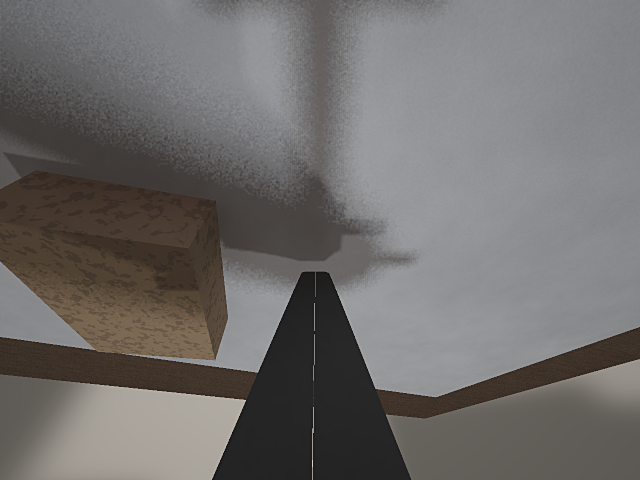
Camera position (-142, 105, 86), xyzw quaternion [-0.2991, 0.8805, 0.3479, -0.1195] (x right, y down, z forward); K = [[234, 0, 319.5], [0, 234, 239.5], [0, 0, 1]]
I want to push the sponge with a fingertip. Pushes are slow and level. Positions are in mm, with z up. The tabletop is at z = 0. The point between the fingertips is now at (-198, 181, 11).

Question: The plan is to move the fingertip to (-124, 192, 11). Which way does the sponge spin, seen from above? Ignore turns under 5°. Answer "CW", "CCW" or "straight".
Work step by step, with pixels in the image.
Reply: The push goes from (315, 275) to (152, 219).
In the image, it goes mostly left.
The center of mass is at (147, 288). Projected to the push's height, it's at (150, 282).
The push's line passes above the center of mass.
Pushing left, above the center of mass, turns it counterclockwise.
Answer: CCW

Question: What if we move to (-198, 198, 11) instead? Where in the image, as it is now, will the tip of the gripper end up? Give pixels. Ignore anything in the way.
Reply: (297, 290)

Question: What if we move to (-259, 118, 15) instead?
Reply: (502, 263)

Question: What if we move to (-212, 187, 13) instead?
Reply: (328, 293)
